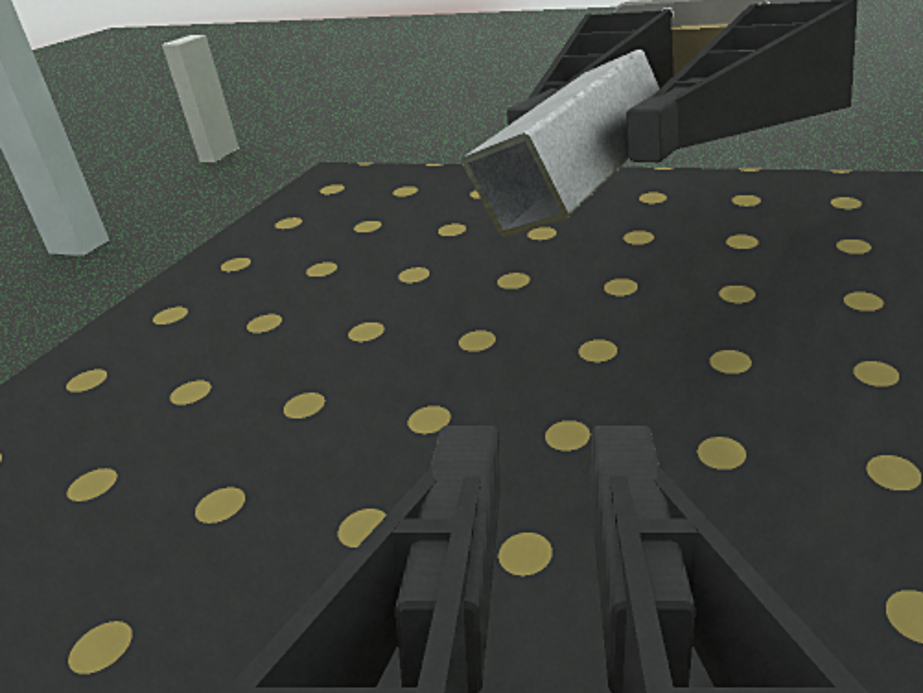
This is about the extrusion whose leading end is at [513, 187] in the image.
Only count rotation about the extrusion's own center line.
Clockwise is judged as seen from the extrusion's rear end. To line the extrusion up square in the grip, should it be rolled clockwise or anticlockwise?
Anticlockwise
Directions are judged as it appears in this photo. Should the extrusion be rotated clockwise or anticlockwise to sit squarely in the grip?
Clockwise
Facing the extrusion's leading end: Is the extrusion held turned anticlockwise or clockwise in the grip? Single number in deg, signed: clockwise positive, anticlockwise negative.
-20
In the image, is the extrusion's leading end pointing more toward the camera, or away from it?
Toward
